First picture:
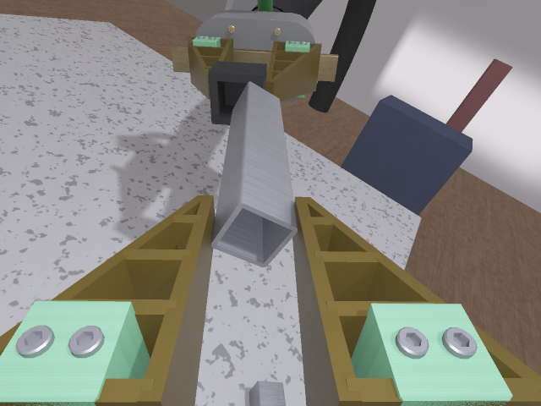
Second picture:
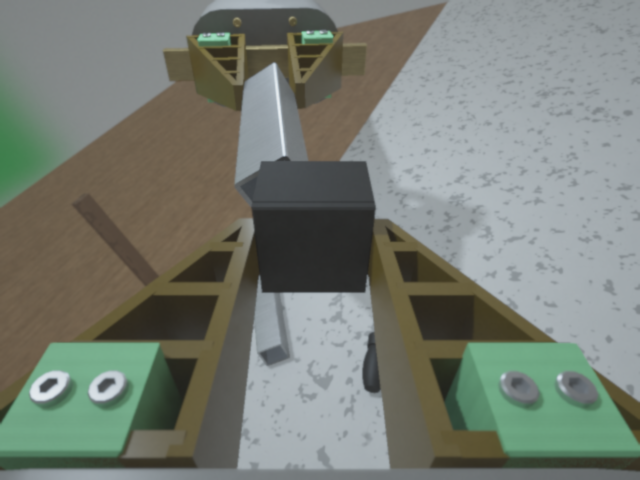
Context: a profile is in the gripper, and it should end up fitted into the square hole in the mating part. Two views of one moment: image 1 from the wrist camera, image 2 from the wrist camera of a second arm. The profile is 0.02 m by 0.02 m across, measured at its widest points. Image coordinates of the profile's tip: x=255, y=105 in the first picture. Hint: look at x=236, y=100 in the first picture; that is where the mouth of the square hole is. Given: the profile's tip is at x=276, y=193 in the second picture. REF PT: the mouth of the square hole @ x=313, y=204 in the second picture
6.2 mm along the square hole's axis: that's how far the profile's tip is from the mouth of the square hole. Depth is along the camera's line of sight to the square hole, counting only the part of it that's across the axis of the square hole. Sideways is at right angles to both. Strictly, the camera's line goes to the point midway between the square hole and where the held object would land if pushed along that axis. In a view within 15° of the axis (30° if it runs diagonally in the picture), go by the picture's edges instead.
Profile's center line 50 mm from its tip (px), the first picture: x=255, y=149
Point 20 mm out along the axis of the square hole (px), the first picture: x=229, y=113
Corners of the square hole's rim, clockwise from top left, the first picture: x=217, y=81, x=254, y=83, x=253, y=119, x=219, y=116
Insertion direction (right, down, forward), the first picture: [0.09, -0.60, 0.80]
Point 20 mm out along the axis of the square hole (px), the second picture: x=313, y=172
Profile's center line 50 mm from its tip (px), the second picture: x=272, y=131
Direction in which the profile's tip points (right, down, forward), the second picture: [0.11, 0.62, -0.77]
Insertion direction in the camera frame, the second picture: [0.00, 0.64, -0.77]
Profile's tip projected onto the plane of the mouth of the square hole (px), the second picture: x=275, y=203
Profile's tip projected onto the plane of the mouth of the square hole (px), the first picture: x=257, y=101
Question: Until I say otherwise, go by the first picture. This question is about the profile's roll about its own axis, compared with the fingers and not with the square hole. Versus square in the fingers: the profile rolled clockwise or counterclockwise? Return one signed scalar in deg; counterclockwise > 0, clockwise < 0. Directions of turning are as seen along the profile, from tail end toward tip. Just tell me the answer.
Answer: -29.2
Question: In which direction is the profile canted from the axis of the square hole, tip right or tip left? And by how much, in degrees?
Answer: Left, 6.2°
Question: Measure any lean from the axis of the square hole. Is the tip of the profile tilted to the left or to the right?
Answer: The tip is tilted to the left.
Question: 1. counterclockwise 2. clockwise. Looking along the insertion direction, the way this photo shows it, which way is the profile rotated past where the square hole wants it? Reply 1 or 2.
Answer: 2
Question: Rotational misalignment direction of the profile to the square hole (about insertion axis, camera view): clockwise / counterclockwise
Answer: clockwise
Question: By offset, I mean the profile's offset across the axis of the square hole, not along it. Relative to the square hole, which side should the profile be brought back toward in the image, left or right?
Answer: Left
